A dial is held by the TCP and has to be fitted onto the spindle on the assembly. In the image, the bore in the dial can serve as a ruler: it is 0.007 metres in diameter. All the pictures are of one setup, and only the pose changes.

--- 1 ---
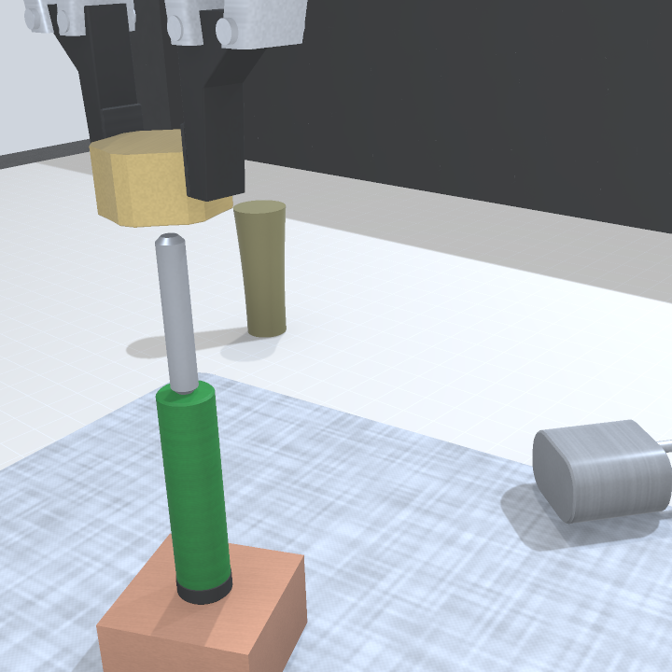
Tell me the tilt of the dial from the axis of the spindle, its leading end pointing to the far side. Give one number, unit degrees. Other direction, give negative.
0
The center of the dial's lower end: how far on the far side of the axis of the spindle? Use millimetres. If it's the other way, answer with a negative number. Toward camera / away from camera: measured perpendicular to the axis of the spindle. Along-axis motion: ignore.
0.0
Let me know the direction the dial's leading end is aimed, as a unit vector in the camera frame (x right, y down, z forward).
[0.03, 0.92, 0.39]

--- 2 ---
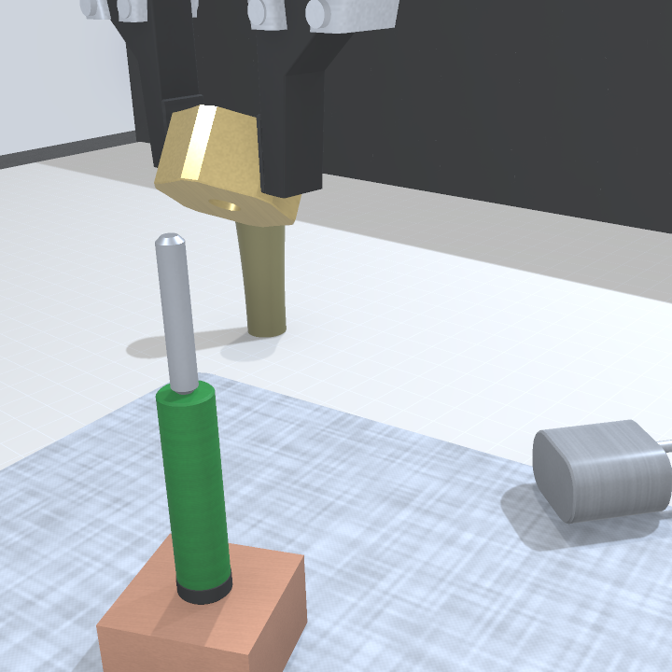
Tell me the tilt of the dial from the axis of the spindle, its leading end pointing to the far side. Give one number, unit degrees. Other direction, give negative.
-27
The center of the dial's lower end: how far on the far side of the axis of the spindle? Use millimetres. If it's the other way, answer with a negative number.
-17.0
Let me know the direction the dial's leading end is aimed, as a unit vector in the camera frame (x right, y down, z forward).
[-0.23, 0.97, -0.11]

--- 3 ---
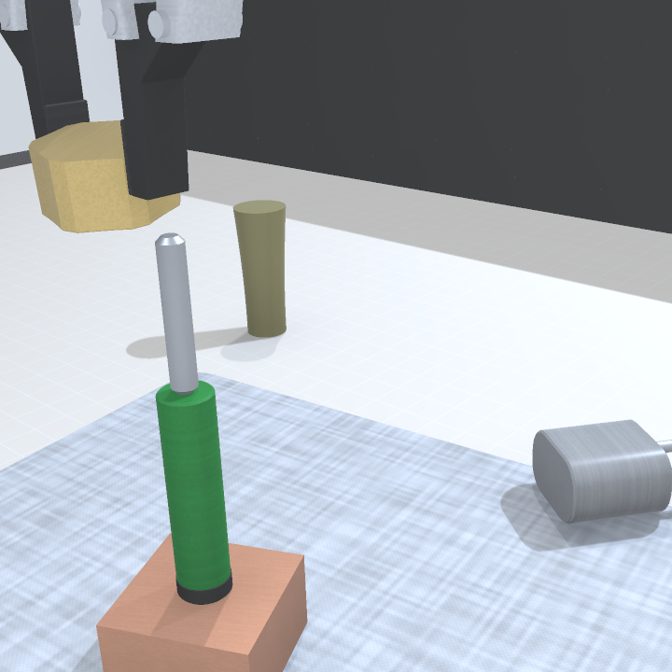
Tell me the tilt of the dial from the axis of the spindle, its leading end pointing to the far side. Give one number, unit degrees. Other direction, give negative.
+7
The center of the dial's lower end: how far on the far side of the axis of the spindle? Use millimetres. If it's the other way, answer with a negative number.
-0.9
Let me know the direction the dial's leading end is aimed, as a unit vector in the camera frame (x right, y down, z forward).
[0.03, 0.87, 0.49]

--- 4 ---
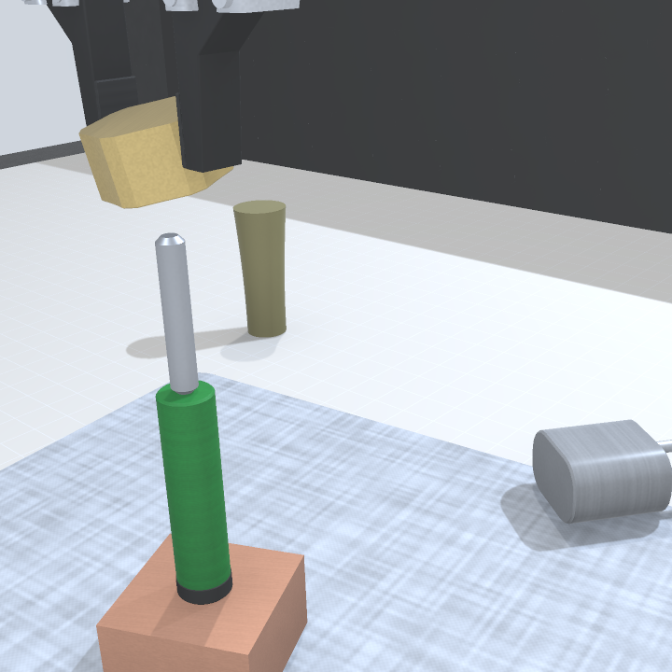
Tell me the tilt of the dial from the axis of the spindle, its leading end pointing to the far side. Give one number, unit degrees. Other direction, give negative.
+2
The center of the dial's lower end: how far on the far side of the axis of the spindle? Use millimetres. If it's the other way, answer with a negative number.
-0.8
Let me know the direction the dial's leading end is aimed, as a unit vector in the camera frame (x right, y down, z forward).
[0.21, 0.87, 0.45]

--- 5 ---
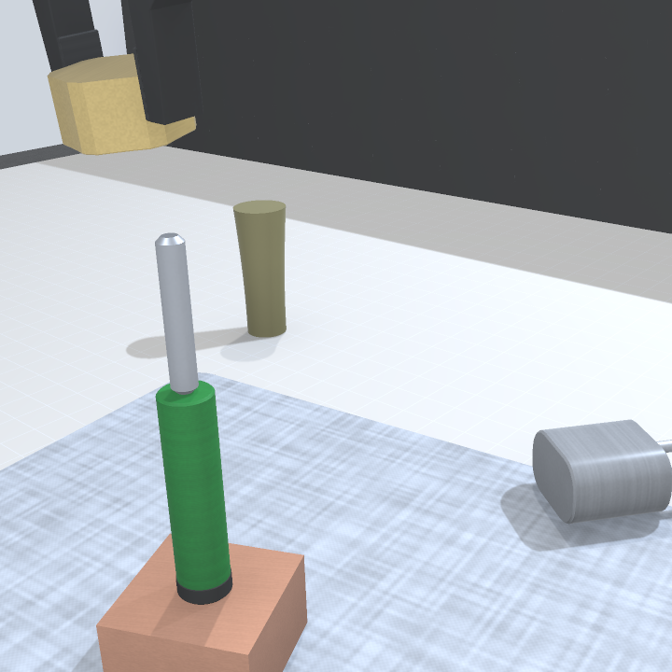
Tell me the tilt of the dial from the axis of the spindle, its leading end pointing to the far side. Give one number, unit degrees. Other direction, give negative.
+4
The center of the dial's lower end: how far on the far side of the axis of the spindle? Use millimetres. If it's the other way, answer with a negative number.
+9.9
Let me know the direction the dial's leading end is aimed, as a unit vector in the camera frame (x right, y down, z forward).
[0.09, 0.88, 0.46]
